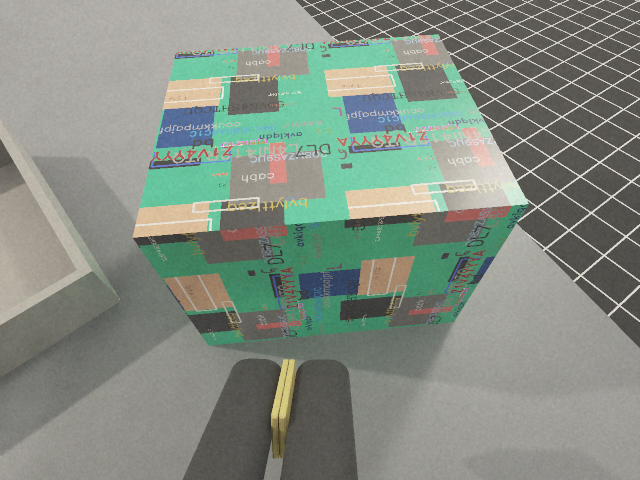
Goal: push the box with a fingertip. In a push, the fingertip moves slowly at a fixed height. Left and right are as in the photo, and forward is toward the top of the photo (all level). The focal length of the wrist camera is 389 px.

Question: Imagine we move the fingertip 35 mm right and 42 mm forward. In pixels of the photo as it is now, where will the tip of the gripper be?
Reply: (408, 236)

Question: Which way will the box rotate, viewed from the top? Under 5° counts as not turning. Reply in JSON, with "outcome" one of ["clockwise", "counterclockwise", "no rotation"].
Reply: {"outcome": "counterclockwise"}

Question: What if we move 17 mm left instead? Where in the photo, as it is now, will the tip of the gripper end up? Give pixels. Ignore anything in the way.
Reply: (220, 377)

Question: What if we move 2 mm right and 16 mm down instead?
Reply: (301, 393)

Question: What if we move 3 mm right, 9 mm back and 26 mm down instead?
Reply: (306, 436)
